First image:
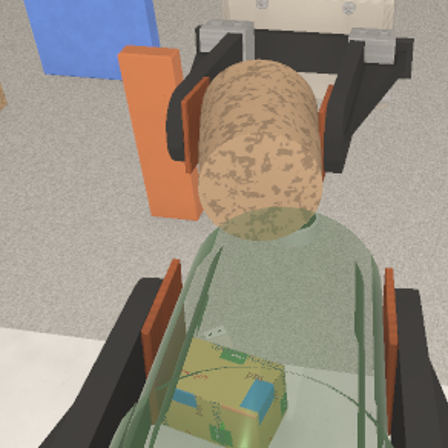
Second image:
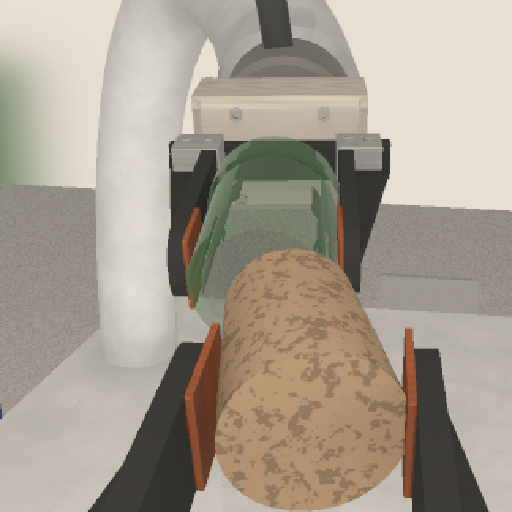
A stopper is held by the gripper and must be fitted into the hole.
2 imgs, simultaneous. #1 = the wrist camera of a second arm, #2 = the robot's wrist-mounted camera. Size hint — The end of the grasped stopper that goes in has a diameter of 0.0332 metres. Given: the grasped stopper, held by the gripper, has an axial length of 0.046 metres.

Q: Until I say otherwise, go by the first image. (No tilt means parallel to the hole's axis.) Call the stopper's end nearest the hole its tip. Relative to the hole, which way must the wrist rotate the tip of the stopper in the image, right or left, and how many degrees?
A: Left, 8 degrees

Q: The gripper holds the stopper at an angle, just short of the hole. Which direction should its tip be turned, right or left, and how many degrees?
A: Left, 8 degrees

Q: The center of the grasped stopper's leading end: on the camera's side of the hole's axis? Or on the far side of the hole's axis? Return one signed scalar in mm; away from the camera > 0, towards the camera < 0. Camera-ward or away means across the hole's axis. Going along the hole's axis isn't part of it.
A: -8

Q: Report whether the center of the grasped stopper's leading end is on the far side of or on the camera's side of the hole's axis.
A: Camera's side

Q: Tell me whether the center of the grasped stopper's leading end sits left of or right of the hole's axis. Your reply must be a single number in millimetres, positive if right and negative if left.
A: -10

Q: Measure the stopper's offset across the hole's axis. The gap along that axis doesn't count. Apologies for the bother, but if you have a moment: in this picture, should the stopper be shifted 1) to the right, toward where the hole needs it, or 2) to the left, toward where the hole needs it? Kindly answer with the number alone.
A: 1
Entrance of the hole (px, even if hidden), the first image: (285, 290)
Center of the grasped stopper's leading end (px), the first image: (261, 189)
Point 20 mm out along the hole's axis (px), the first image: (293, 241)
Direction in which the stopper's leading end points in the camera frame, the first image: [0.11, 0.45, -0.88]
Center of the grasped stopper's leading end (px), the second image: (290, 307)
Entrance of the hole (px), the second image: (263, 285)
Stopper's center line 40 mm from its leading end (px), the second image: (311, 415)
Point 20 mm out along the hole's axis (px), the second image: (257, 325)
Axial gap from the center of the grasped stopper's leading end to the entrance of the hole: 27 mm
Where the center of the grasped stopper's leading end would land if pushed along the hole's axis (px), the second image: (294, 253)
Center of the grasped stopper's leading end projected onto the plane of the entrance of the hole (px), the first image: (244, 250)
